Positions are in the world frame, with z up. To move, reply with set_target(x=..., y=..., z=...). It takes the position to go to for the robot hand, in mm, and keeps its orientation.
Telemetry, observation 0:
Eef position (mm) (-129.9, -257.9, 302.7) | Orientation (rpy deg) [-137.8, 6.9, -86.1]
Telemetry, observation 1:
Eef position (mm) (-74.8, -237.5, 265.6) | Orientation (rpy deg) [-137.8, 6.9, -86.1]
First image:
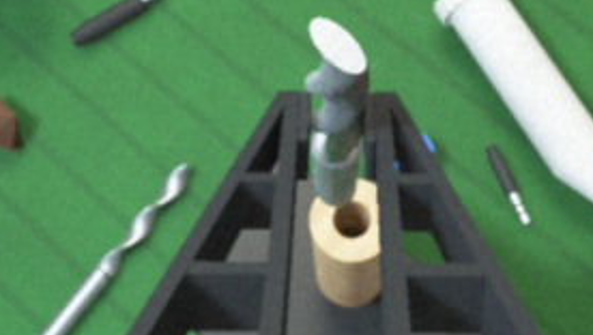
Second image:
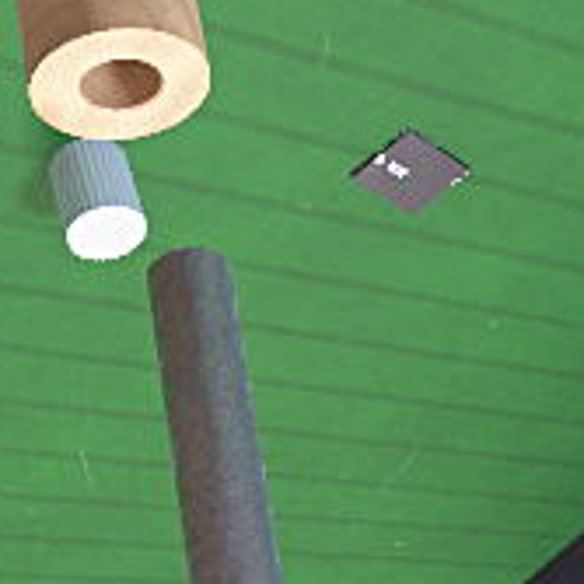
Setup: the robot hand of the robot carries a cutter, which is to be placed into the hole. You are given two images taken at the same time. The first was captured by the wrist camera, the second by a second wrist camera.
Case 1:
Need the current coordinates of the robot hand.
(-74.8, -237.5, 265.6)
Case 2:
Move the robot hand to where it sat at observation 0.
set_target(x=-129.9, y=-257.9, z=302.7)
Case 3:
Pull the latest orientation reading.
[-137.8, 6.9, -86.1]
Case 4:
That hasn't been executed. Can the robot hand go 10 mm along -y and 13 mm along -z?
set_target(x=-74.8, y=-247.5, z=252.6)
